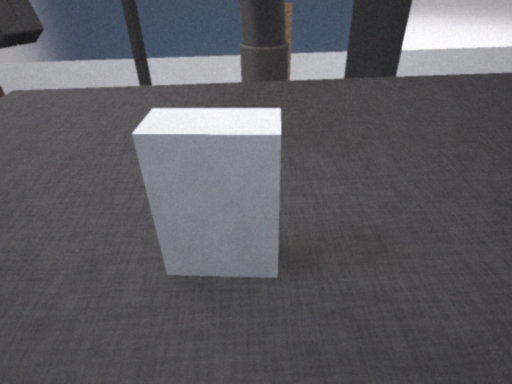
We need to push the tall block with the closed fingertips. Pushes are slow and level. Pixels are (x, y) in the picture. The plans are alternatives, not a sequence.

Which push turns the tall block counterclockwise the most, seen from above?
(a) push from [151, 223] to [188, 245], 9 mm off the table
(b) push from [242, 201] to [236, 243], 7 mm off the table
(a)
